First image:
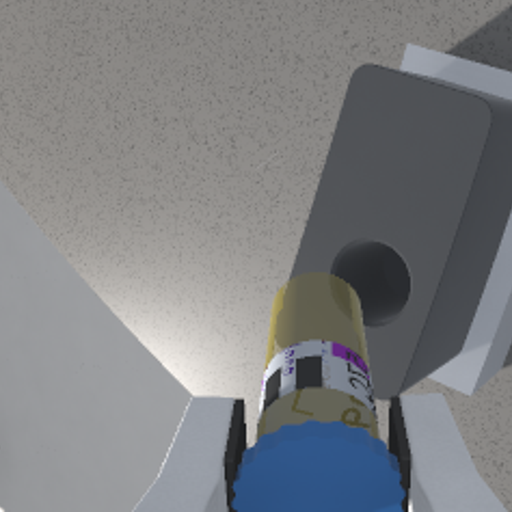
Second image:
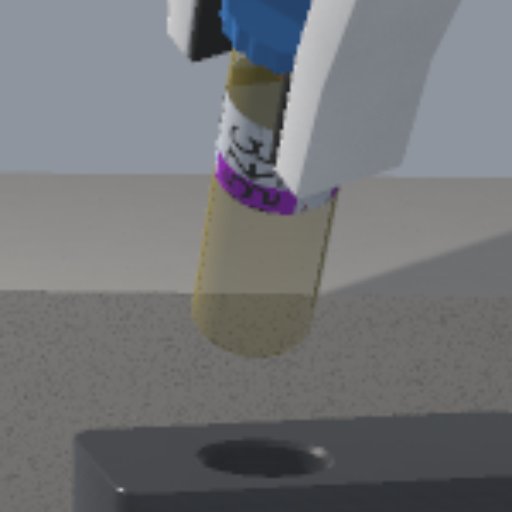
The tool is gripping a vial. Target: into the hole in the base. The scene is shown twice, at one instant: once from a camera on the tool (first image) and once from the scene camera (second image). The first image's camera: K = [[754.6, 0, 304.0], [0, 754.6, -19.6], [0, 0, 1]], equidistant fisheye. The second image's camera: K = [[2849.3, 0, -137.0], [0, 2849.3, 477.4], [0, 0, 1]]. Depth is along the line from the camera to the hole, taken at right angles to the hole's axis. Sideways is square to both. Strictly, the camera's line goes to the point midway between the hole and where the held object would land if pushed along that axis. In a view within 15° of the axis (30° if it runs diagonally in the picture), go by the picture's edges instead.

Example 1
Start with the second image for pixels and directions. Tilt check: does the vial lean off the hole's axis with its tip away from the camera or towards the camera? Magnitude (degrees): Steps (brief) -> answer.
If it were straight, the vial would be seen about 77° from end-on
It's seen about 44° from end-on
Its rear end leans 77 - 44 = 33° towards the camera, so its tip points away from the camera
So: Away, 33°
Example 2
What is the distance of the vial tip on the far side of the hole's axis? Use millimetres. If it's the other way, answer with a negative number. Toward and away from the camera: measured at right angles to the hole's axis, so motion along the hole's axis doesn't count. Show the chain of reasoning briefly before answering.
The second image: tip at [252, 315], hole at [264, 457]
The first image: tip at [316, 310], hole at [370, 282]
Let g be the gap along the axis, d the offset away from the second image's camera, and s the offset to the right in the second image
s ≈ -3.8 mm
In the second image it looks 30.4 mm out along the axis: 0.96 g + 0.27 d = 30.4
In the first image it looks 2.9 mm across the axis (down is positive): -0.84 d - 0.54 s = 2.9
Solving: g = 32.0 mm, d = -1.0 mm
So: -1.0
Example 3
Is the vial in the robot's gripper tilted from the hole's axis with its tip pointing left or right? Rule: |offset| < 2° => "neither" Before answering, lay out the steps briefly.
Tip at [252, 315]
50 mm back along its center line: [282, 145]
If it were straight, that would be at [260, 83]
The difference has a component of 24.4 px right
At about 4.91 px/mm, that's 24.4 / 4.91 = 5.0 mm
Its rear end leans asin(5.0 / 50) = 6° that way, so its tip points left
So: Left
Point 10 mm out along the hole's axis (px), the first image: [355, 287]
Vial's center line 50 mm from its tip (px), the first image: [317, 400]
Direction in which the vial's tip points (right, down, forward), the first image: [0.01, -0.01, 1.00]
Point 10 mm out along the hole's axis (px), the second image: [266, 413]
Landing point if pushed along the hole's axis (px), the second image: [247, 458]
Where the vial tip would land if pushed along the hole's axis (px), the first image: [366, 293]
